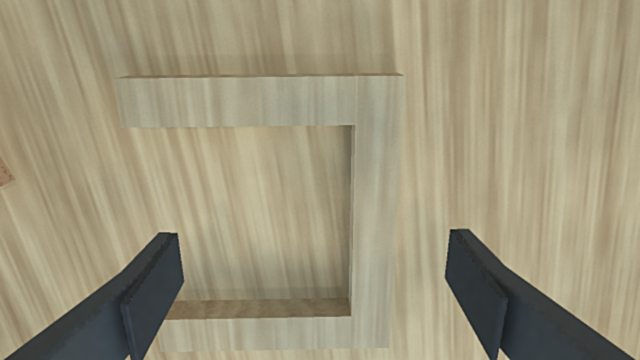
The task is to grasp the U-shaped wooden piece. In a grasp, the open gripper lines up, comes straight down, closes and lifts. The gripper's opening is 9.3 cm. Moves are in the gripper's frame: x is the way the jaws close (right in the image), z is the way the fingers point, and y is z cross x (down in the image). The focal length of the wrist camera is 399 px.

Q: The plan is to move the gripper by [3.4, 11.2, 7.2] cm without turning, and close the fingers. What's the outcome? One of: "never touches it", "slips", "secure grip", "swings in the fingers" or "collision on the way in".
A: never touches it
